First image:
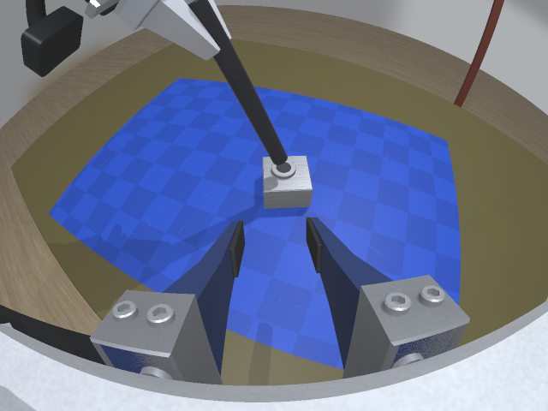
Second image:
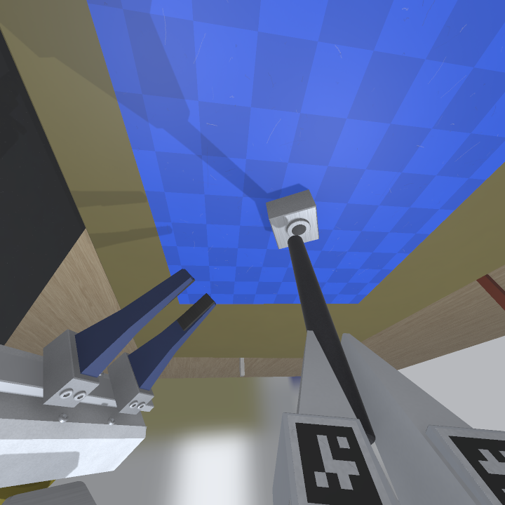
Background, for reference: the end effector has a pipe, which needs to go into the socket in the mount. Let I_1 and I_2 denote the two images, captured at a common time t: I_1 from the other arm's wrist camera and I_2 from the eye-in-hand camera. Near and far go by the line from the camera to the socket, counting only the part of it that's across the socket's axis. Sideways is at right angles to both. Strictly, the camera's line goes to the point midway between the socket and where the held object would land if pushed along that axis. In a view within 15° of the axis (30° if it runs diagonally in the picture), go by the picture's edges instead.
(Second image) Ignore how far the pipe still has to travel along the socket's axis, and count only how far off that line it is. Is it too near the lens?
Yes
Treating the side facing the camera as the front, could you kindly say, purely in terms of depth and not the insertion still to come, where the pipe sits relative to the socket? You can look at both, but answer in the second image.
In front of it
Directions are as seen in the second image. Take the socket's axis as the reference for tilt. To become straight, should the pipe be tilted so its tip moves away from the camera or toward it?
It should be tilted so its tip moves toward the camera.
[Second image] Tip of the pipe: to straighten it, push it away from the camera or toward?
Toward
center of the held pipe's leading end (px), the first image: [280, 158]
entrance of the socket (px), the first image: [283, 167]
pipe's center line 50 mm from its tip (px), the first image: [256, 112]
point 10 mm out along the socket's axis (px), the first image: [283, 159]
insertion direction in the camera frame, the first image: [0.00, 0.56, 0.83]
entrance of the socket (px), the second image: [298, 230]
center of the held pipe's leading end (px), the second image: [295, 242]
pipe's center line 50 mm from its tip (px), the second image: [304, 275]
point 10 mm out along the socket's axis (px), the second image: [301, 237]
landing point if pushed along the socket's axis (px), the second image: [291, 228]
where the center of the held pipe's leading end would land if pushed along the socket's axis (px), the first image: [279, 172]
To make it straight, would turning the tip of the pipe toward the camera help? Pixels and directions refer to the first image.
Yes
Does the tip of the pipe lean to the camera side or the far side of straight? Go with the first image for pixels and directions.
It leans to the far side, by 3°.
